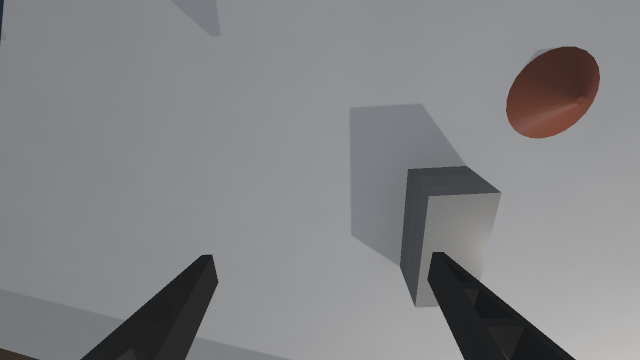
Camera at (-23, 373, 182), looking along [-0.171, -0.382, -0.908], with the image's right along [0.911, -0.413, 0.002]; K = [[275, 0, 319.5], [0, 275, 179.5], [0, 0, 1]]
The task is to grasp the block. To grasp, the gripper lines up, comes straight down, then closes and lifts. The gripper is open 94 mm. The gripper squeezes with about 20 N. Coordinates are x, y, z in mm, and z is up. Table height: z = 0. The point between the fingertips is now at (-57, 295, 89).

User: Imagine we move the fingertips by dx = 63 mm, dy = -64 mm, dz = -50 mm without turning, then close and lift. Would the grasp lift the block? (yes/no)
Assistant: yes

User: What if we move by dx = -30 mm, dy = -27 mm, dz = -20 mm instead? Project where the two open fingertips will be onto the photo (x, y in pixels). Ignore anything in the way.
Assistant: (208, 295) and (376, 293)
